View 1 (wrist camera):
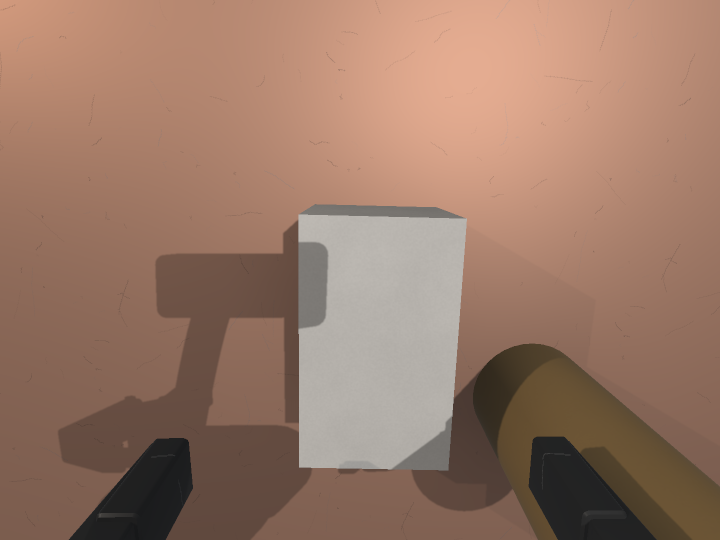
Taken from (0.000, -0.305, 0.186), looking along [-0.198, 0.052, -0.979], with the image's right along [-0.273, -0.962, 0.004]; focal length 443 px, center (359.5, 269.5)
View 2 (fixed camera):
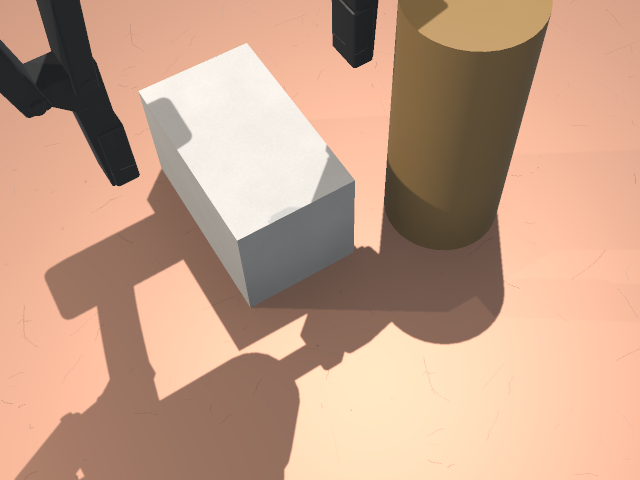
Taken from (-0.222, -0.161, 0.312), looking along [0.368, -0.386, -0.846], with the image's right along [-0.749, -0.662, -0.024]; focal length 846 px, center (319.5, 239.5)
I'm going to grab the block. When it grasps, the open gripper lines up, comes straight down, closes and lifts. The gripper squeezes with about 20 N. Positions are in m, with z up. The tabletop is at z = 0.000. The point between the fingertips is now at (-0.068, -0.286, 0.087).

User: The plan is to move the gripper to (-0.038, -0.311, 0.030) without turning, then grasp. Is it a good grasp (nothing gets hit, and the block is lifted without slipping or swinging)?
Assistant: Yes
